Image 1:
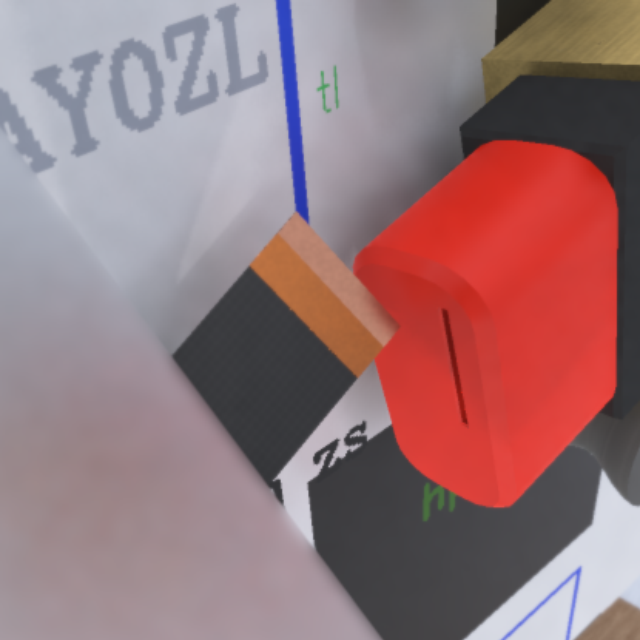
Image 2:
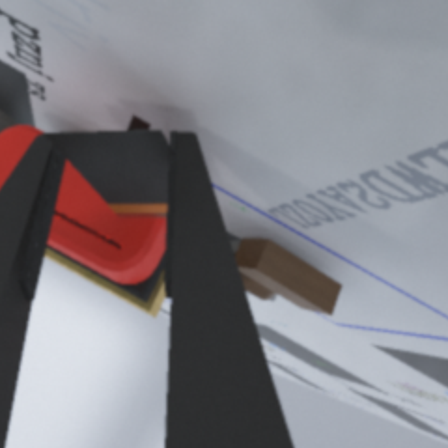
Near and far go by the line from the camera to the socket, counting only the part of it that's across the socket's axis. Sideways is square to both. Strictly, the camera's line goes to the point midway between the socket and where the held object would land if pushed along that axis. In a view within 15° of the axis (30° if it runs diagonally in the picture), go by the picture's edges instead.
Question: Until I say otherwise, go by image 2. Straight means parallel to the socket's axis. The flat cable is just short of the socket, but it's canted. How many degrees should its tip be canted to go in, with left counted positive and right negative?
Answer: +10.7°

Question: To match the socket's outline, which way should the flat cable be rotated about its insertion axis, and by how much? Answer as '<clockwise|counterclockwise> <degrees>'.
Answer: clockwise 23.2

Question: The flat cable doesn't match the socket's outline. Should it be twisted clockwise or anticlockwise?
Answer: clockwise

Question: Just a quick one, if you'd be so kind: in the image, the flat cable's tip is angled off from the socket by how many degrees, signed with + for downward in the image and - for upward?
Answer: +6.1°

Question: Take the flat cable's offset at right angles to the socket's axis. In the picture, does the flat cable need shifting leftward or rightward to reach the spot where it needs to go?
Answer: It needs shifting leftward.

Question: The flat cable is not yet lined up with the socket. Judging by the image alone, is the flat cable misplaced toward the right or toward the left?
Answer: Toward the right

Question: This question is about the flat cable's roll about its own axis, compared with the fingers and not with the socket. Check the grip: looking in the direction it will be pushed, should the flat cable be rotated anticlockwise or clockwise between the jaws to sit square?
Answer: It should be rotated anticlockwise between the jaws.

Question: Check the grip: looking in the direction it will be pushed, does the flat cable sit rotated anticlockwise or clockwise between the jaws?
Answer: It sits rotated clockwise between the jaws.

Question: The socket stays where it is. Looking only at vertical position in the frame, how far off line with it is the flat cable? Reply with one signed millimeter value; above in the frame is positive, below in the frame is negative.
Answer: +2 mm

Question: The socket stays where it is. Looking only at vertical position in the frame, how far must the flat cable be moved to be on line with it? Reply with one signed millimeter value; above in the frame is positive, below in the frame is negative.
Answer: -2 mm

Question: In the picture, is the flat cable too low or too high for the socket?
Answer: It's too high in the picture.
